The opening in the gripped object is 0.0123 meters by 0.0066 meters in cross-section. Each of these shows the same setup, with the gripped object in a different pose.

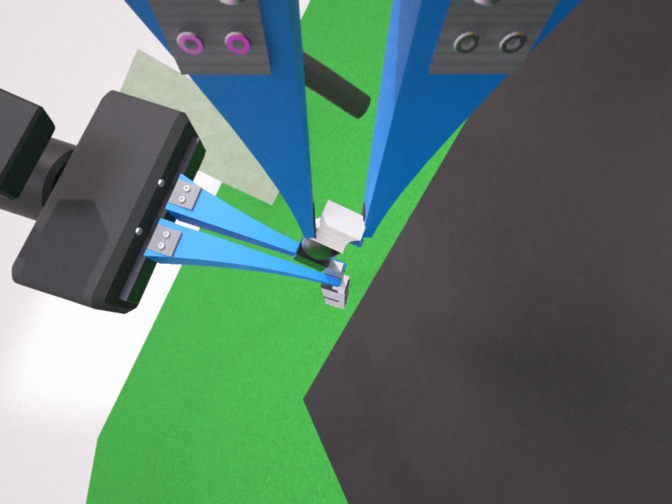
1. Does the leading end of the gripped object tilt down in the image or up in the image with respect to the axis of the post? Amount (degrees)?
Up, 3.6°

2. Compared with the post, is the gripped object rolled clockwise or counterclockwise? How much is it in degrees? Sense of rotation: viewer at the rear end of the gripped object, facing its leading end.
Clockwise, 3.7°

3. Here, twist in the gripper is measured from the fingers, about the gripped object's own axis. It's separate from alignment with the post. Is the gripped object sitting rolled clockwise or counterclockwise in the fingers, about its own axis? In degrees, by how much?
Clockwise, 22.8°

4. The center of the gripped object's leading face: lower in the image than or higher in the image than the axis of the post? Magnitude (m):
Higher, 0.0045 m
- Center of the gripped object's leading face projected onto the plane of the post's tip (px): [312, 257]

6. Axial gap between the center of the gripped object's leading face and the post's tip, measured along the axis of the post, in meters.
Unclear when looking along the axis: about 0.0000 to 0.0120 m. A side view would settle it.

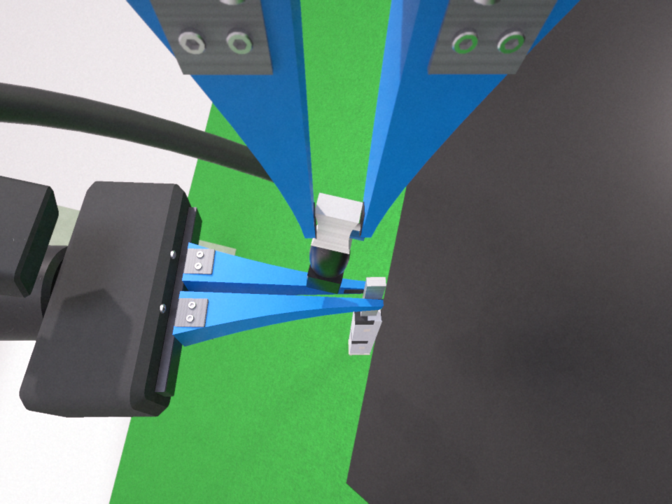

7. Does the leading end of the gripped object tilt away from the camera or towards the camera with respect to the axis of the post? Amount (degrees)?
Away, 1.3°

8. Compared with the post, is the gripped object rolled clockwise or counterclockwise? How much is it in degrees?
Clockwise, 12.6°

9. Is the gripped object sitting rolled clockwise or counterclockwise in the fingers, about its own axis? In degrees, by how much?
Clockwise, 12.7°
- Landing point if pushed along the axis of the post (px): [324, 280]
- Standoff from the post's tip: 0.0011 m

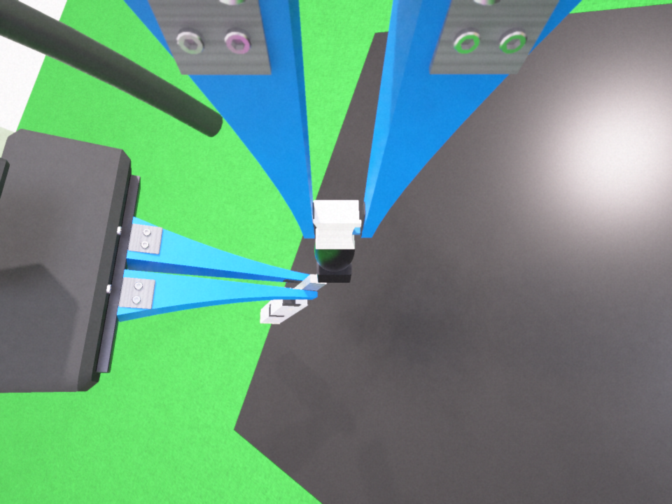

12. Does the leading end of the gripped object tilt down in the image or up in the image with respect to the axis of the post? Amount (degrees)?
Down, 1.6°

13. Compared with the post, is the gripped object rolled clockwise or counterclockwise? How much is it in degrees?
Clockwise, 0.7°

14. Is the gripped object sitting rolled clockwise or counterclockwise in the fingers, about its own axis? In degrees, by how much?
Clockwise, 0.7°

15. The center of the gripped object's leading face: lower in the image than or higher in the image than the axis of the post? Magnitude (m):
Lower, 0.0034 m
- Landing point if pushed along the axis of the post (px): [317, 283]
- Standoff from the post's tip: 0.0304 m

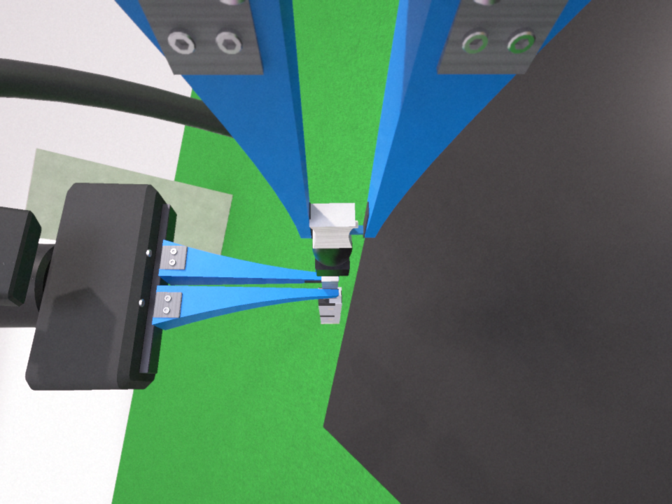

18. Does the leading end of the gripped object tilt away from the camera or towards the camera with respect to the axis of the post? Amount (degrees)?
Away, 2.5°

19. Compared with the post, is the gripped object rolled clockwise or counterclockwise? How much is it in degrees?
0.0°

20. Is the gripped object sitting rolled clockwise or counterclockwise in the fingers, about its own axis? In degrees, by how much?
0.0°

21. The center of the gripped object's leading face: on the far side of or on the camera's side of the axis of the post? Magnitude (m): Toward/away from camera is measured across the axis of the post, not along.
Camera's side, 0.0010 m
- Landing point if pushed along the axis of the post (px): [332, 278]

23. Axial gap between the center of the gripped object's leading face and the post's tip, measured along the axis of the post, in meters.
Unclear from this far: about 0.0080 to 0.0360 m. A closer look would help.
